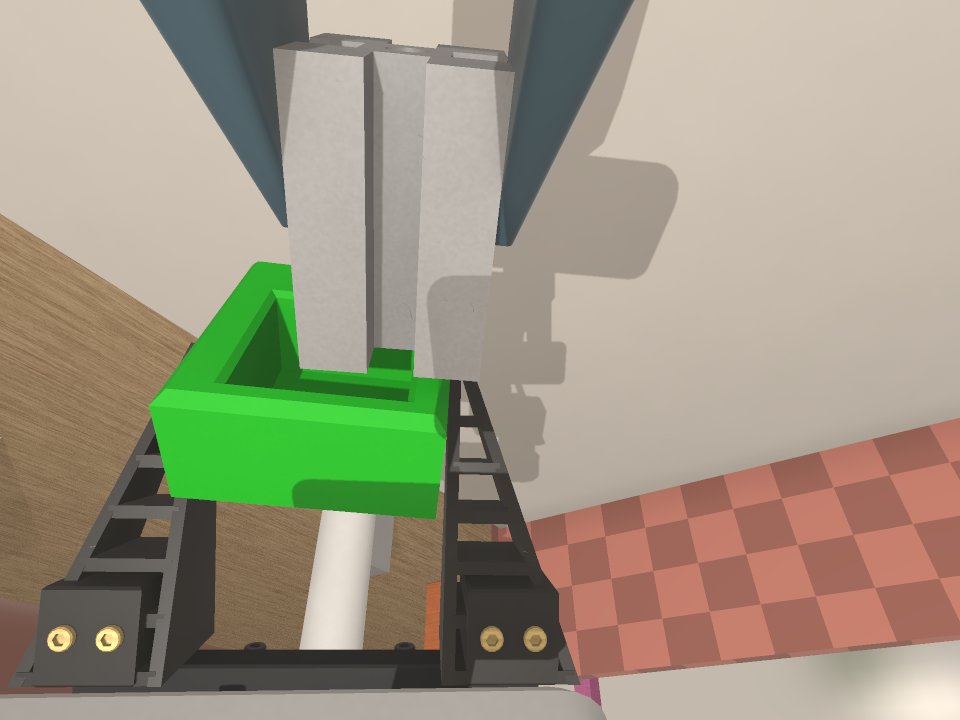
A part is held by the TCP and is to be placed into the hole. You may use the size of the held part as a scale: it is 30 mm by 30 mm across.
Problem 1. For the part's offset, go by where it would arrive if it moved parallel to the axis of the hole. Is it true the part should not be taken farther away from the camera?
No

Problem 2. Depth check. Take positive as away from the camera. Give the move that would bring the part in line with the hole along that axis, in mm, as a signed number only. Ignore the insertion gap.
+2.3

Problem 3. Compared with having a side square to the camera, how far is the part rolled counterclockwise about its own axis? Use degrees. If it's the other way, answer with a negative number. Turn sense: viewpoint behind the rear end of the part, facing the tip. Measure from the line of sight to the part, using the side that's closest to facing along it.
-5

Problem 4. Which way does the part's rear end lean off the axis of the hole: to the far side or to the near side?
Far side

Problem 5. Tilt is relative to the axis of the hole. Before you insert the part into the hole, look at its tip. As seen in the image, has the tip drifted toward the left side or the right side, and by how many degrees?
The right side, 2 degrees
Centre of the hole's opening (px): x=334, y=339
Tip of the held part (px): x=399, y=330
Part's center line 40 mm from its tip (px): x=405, y=104
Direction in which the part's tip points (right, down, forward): [-0.09, 0.84, 0.53]
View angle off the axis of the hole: 57 deg
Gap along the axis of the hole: 3.9 mm
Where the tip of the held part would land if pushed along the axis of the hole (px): x=398, y=347
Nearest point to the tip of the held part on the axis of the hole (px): x=334, y=322
